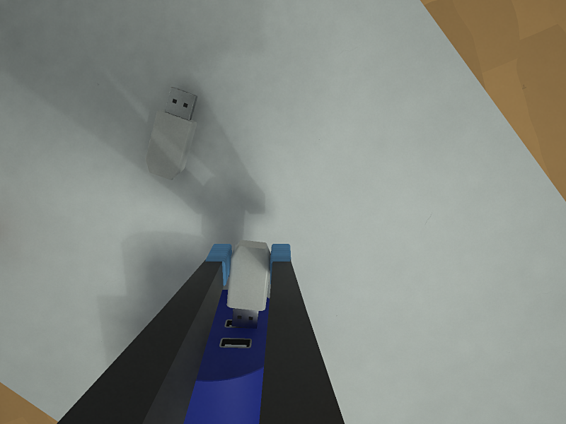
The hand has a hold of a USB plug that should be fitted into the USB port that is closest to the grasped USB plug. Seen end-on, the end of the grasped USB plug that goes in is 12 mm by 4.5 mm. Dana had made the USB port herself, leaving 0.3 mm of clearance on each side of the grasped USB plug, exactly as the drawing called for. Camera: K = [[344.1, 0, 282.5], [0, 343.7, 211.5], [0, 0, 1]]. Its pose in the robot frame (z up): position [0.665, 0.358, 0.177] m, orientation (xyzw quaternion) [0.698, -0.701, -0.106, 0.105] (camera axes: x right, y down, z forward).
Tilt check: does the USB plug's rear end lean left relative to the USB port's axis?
No

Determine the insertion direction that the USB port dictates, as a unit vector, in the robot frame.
[-1.00, 0.03, 0.00]

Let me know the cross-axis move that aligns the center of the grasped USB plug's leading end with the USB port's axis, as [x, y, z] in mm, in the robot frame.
[0.1, 2.6, -1.8]

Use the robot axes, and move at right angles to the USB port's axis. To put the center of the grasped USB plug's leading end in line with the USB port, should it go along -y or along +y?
+y

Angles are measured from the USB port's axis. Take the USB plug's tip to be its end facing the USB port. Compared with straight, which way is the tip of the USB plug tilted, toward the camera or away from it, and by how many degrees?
Away from the camera, 3°

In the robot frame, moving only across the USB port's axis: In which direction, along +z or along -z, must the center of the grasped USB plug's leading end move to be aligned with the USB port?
-z

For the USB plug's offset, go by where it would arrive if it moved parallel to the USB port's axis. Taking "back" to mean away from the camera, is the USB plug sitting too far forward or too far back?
too far forward

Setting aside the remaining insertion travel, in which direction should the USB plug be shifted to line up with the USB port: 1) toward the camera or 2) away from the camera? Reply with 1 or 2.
2

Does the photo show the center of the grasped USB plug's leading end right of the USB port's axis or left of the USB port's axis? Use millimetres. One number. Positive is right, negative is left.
2.4
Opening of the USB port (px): (239, 323)
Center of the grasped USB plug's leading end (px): (244, 324)
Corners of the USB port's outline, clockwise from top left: (227, 320), (253, 320), (252, 327), (225, 326)
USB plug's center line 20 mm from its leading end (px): (248, 288)
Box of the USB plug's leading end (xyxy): [231, 320, 257, 329]
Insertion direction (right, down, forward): [-0.03, 0.96, 0.29]
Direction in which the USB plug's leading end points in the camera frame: [-0.12, 0.94, 0.32]

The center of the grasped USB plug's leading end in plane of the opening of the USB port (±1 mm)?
Yes
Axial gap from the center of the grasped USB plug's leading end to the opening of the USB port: 0.7 mm
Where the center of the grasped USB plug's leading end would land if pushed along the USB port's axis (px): (244, 326)
